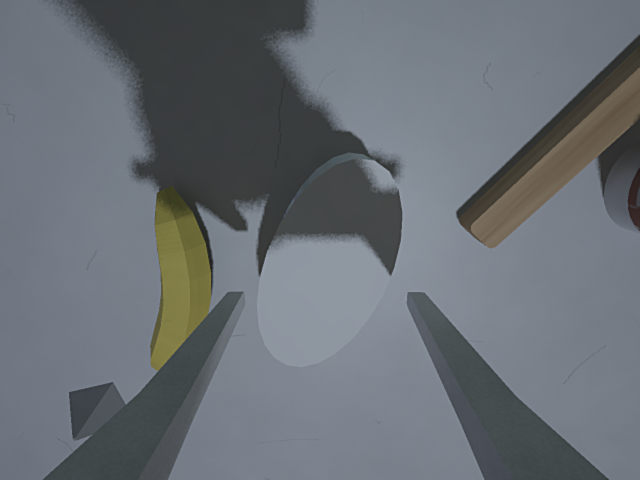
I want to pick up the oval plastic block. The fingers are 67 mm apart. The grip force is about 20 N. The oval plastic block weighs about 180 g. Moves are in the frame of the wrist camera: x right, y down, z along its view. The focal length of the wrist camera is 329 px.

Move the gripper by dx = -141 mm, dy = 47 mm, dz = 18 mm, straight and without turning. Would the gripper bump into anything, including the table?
No.
